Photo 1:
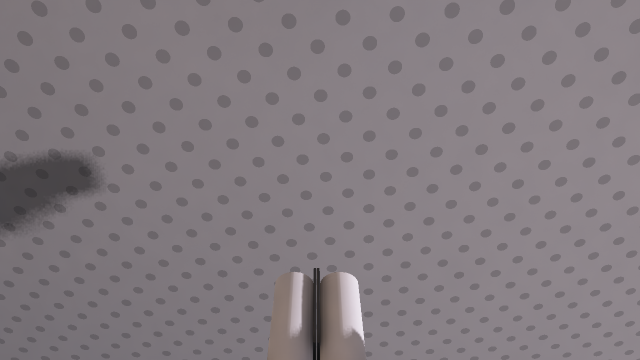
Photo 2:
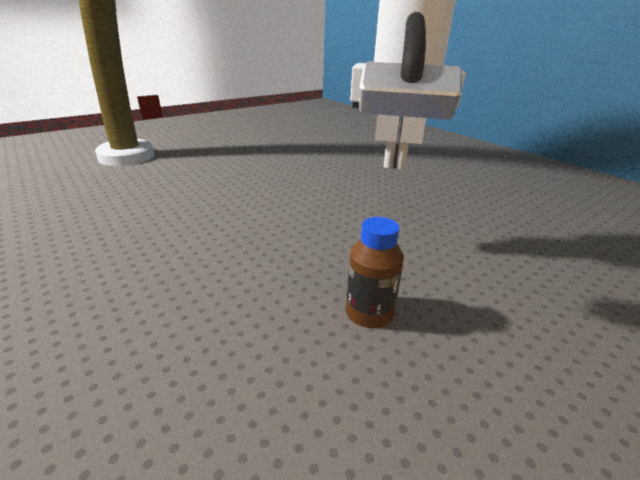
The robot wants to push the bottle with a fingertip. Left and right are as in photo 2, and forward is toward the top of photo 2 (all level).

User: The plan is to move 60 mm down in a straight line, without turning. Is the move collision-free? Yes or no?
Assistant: Yes
